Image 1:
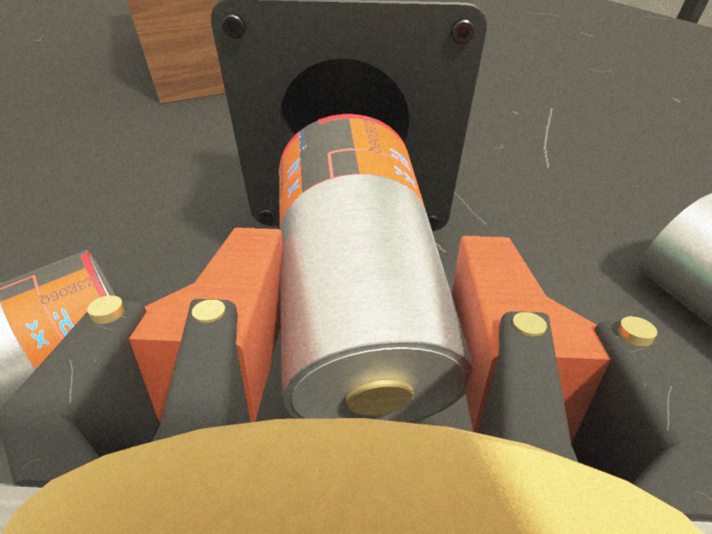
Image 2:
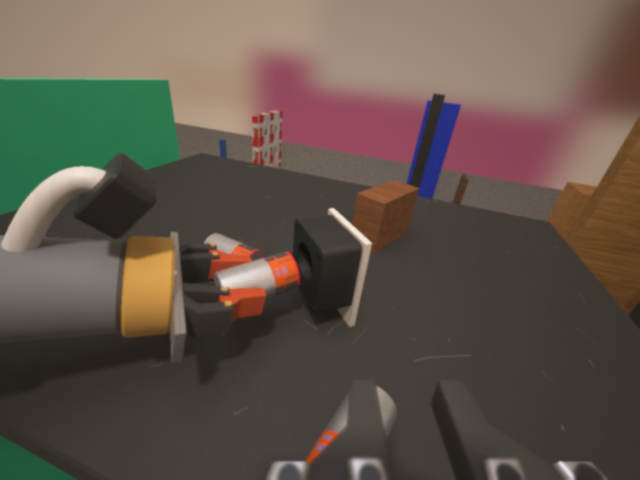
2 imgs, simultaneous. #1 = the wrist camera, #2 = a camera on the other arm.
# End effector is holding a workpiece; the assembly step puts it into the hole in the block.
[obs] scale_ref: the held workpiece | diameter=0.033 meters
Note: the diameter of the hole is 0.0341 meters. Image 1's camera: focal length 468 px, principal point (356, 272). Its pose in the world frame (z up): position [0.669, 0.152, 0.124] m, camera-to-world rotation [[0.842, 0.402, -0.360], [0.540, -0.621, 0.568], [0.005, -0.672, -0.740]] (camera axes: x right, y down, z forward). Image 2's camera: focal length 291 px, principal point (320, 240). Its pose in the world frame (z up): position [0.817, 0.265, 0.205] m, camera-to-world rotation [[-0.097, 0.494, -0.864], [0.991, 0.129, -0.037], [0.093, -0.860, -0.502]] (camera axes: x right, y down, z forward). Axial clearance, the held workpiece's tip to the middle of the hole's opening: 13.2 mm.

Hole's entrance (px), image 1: (344, 123)
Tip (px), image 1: (344, 172)
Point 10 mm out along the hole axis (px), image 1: (342, 144)
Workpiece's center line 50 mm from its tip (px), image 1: (370, 339)
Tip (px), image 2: (290, 269)
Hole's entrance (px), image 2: (304, 261)
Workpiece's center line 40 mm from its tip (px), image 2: (246, 284)
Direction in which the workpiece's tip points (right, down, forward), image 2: [0.83, -0.24, 0.50]
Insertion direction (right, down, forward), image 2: [0.91, -0.14, 0.40]
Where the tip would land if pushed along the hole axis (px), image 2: (304, 267)
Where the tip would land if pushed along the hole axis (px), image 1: (347, 143)
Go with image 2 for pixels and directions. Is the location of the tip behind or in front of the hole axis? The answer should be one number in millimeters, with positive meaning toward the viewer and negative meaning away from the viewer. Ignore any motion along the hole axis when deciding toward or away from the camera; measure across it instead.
-3
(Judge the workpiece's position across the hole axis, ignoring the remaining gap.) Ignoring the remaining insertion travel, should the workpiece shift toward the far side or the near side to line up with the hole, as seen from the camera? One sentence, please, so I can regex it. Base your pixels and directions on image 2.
It should shift toward the near side.
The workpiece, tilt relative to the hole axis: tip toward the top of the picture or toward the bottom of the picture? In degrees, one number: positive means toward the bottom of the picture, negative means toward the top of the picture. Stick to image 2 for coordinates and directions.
-7
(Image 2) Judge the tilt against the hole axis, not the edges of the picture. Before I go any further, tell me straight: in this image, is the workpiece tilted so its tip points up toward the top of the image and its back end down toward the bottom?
Yes
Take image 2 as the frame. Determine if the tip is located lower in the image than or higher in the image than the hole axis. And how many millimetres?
Lower, 5 mm
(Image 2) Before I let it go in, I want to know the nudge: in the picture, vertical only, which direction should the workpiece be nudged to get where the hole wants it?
Up
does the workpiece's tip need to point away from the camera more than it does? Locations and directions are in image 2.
no
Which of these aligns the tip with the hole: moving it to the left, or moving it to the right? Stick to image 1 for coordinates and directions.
Left
